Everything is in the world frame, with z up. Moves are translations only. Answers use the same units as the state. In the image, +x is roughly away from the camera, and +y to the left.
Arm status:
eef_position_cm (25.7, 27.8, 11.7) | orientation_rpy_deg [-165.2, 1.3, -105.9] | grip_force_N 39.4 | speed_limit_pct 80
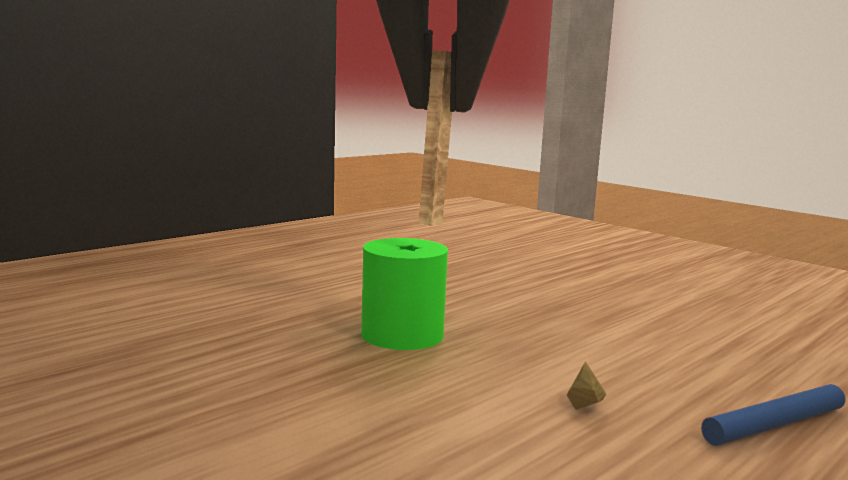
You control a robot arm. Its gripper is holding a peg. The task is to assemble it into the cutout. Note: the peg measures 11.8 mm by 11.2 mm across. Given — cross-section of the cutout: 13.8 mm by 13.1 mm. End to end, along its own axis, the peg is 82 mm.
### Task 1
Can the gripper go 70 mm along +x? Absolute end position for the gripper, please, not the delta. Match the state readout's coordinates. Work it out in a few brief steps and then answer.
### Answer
Now at (25.7, 27.8, 11.7)
Move by (7.0, 0.0, 0.0)
x: 25.7 + 7.0 = 32.7
y: 27.8 + 0.0 = 27.8
z: 11.7 + 0.0 = 11.7
Final answer: (32.7, 27.8, 11.7)
